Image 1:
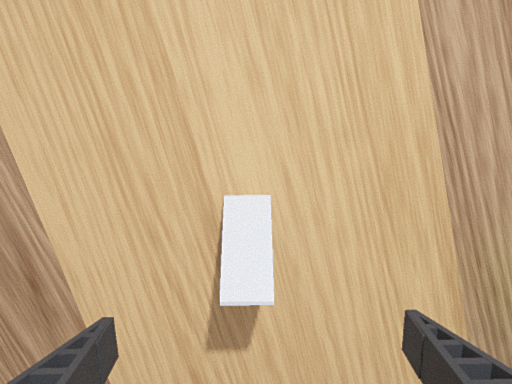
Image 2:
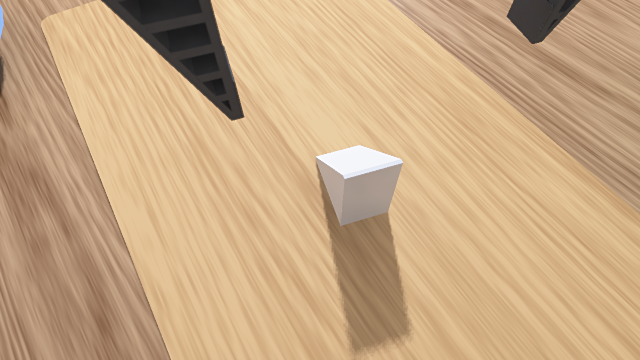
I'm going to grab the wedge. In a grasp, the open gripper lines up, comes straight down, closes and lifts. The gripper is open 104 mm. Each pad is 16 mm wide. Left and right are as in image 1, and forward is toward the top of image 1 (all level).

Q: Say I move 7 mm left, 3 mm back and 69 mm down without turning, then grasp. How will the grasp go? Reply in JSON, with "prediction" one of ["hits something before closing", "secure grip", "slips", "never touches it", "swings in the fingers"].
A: {"prediction": "secure grip"}
